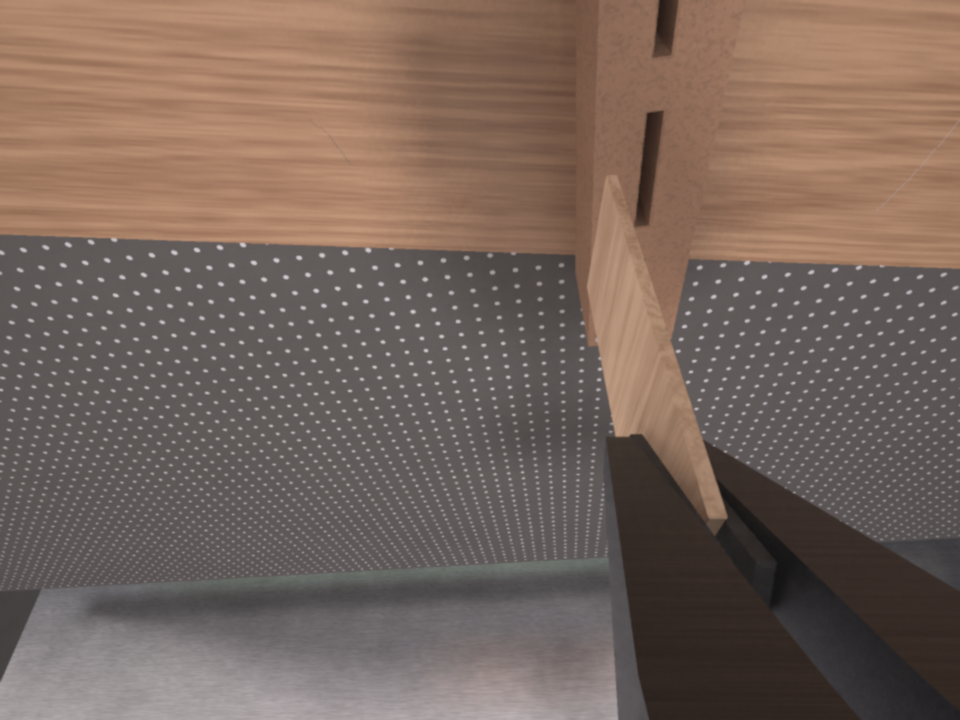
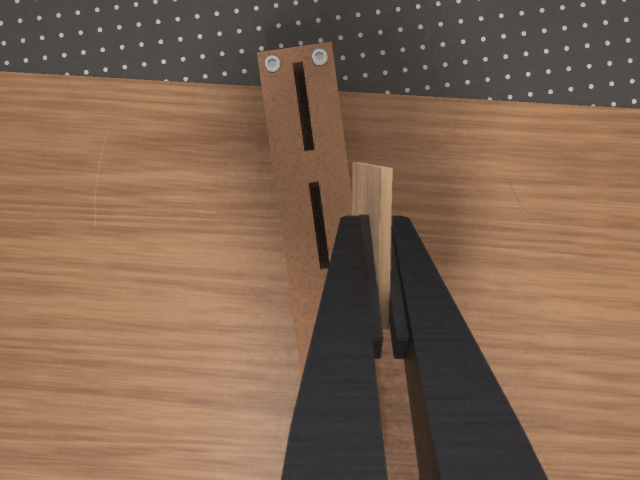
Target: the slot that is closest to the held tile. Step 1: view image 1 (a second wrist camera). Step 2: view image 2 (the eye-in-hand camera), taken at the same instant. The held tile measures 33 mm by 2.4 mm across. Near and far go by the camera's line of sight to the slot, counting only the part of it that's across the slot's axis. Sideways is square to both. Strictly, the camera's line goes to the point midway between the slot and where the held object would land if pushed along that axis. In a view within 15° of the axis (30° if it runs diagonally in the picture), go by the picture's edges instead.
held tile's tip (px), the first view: (600, 235)
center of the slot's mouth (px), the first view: (648, 175)
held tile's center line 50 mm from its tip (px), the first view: (636, 382)
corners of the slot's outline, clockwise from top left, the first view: (647, 113), (664, 111), (649, 226), (634, 228)
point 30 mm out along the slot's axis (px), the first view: (674, 253)
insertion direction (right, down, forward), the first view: [-0.02, -0.80, 0.60]
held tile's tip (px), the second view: (355, 207)
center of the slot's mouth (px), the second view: (319, 225)
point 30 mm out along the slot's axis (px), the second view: (316, 227)
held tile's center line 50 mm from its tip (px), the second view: (367, 226)
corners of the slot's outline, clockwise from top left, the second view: (308, 182), (318, 181), (330, 268), (320, 269)
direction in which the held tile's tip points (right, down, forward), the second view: [0.00, -0.16, 0.99]
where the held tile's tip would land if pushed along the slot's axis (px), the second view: (353, 208)
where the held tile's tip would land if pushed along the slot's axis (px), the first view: (592, 197)

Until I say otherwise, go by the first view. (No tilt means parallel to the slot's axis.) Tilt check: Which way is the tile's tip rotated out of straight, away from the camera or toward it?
The tip is rotated 7° away from the camera.

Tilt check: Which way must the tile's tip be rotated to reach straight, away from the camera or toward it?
The tip must be rotated 7° toward the camera.

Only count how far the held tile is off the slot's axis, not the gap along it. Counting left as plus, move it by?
-15 mm

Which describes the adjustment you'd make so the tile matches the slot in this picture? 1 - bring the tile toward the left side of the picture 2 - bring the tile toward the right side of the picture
2

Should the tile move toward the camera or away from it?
toward

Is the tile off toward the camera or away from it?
away

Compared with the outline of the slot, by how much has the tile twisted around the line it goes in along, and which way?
Clockwise, 8°.

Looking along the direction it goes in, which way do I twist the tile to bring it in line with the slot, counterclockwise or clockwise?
Twist it 8° counterclockwise.

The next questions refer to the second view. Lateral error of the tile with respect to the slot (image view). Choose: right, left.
Right
